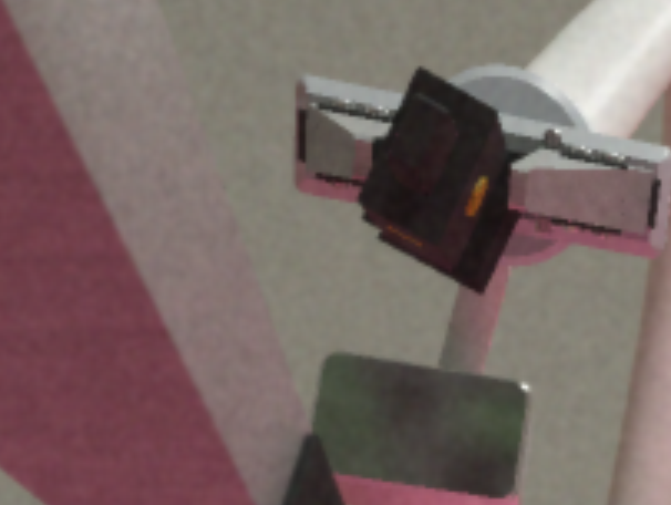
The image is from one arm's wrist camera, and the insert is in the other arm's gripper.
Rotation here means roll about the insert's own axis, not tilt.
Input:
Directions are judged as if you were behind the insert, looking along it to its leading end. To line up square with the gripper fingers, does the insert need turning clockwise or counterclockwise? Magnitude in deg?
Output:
18.6° clockwise
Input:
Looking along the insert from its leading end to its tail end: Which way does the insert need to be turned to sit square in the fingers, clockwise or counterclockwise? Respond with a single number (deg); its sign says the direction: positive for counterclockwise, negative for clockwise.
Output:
18.6
